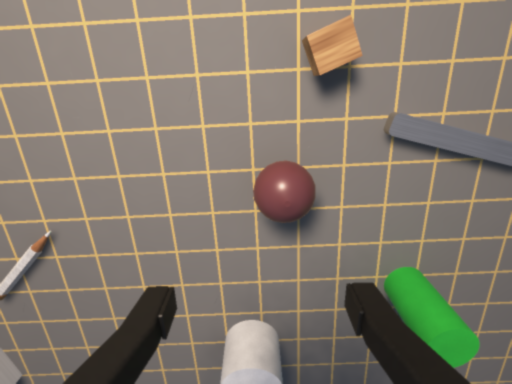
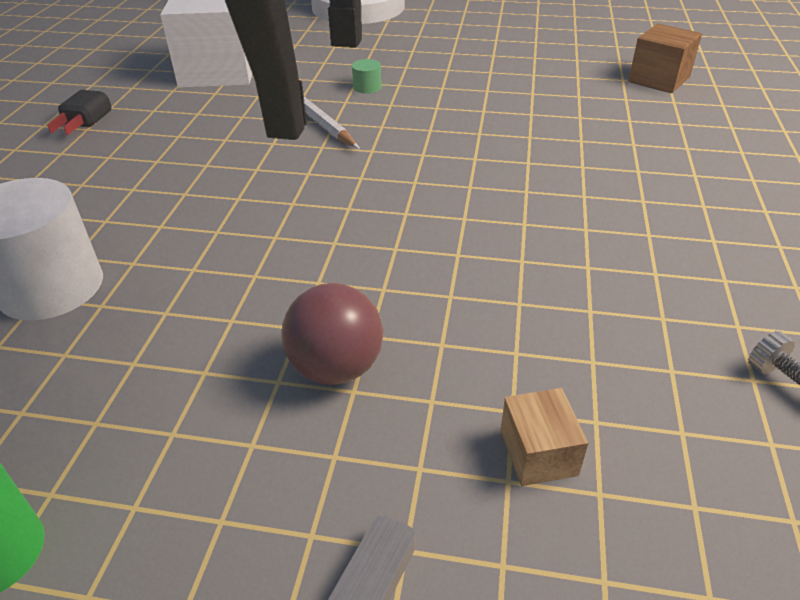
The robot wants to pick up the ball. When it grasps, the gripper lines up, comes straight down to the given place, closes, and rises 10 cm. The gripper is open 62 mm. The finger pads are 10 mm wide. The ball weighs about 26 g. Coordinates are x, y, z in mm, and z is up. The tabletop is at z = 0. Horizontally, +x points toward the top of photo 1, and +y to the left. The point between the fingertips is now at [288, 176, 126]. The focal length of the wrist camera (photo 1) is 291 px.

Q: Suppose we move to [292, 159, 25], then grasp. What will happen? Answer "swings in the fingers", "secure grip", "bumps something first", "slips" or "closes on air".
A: secure grip

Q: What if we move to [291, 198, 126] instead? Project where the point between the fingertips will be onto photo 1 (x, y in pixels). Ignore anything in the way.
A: [197, 288]

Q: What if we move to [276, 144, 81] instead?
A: [319, 255]

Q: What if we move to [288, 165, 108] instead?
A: [285, 266]

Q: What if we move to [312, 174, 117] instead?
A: [265, 224]

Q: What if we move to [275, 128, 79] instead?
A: [347, 253]

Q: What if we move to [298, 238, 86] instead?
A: [130, 221]

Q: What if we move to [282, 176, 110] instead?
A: [259, 278]
